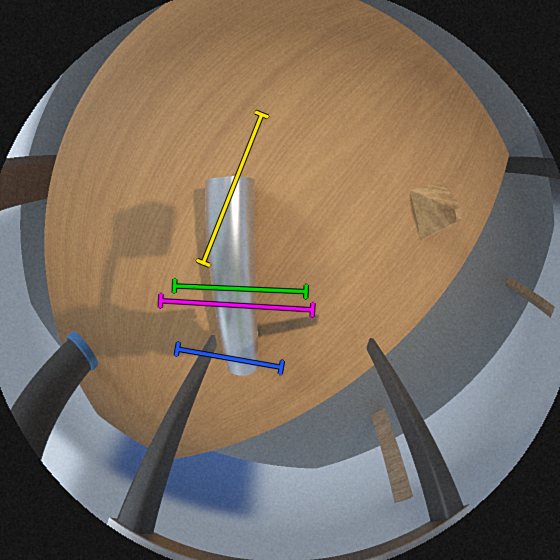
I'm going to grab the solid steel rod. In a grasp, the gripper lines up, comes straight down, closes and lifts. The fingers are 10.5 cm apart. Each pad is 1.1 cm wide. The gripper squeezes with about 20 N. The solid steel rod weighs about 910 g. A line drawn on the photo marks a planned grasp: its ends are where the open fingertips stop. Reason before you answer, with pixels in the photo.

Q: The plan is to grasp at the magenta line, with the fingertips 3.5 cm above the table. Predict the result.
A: Open fingertips: [160, 300] and [312, 309]
Way in: clear.
Between the pads: nothing. They close 0.4 cm short of it.
Answer: The fingers miss it, and close on air.
